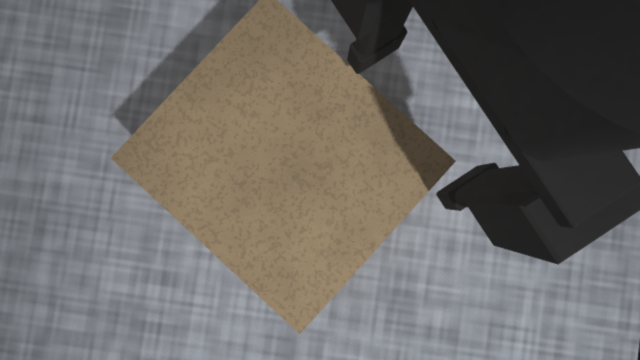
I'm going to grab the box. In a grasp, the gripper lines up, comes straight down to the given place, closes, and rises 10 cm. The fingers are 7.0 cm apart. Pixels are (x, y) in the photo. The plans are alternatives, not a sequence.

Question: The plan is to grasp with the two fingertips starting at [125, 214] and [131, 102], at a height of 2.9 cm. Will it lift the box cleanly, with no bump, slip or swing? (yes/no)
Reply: no

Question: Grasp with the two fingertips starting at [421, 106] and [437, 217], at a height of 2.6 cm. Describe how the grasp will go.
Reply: It slips out as the fingers close.

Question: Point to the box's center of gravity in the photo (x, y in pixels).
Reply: [288, 164]
